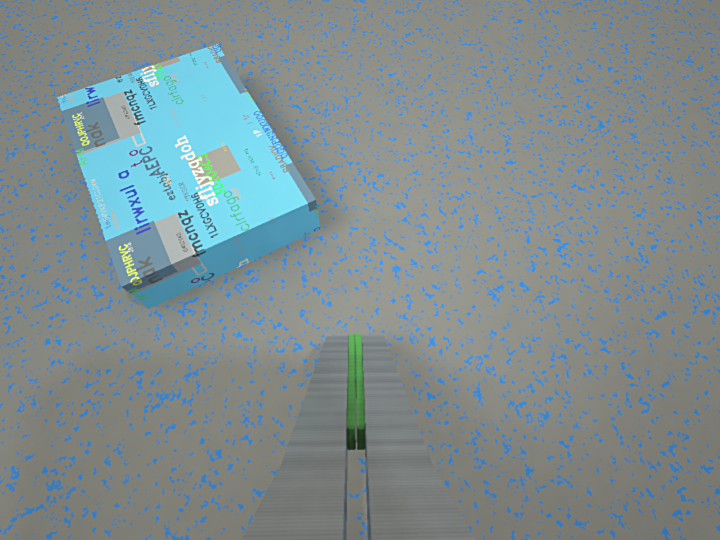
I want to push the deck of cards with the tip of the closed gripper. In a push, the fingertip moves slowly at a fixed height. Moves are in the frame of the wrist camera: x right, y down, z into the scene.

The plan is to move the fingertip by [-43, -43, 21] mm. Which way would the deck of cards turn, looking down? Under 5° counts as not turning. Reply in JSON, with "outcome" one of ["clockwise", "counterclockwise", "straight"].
{"outcome": "straight"}

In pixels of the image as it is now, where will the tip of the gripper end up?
[224, 200]
